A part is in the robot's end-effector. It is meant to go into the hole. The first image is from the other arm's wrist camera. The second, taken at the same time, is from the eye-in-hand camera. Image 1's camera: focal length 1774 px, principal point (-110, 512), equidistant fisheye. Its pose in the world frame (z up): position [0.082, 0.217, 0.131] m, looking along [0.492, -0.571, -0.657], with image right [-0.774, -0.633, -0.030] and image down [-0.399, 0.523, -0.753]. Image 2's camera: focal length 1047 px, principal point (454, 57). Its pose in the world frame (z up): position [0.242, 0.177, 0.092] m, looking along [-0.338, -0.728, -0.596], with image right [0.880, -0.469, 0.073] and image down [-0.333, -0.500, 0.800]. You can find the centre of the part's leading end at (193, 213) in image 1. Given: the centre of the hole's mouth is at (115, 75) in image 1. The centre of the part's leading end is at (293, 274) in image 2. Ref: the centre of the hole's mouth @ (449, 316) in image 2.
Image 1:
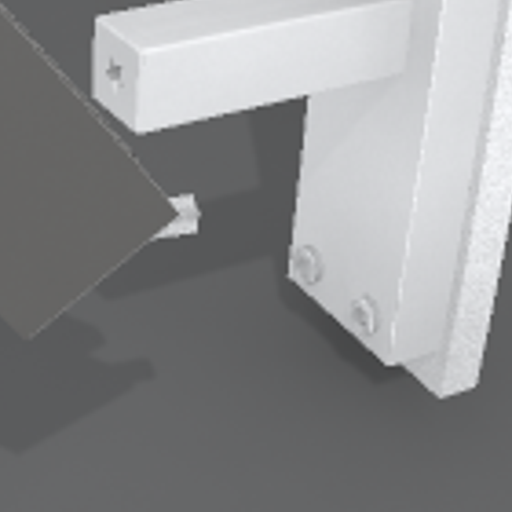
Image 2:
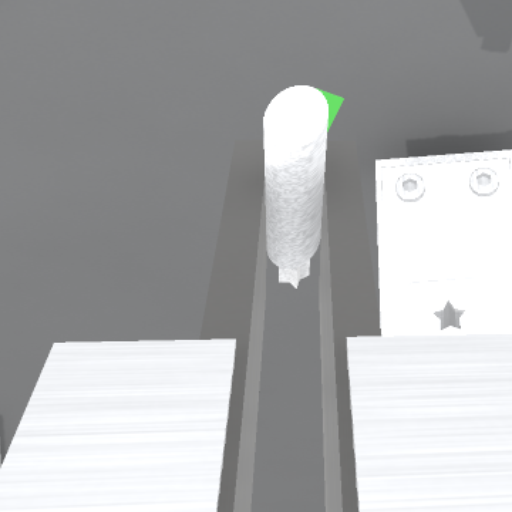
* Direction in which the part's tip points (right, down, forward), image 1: [0.96, -0.19, 0.18]
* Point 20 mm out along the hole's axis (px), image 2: (444, 250)
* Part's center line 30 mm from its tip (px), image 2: (295, 160)
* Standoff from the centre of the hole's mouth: 2 mm
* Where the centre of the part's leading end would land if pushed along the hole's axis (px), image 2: (295, 280)
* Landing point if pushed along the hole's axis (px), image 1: (206, 209)
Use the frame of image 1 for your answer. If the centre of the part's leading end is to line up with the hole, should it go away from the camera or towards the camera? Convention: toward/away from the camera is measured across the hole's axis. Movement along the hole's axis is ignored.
Away
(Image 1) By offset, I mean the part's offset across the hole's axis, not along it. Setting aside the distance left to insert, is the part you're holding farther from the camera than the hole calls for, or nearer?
Nearer
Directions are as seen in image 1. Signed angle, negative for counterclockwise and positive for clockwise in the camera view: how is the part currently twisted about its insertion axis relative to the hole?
23°
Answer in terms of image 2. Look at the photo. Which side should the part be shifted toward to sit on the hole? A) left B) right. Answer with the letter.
B
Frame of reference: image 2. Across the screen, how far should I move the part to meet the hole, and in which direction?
19 mm to the right
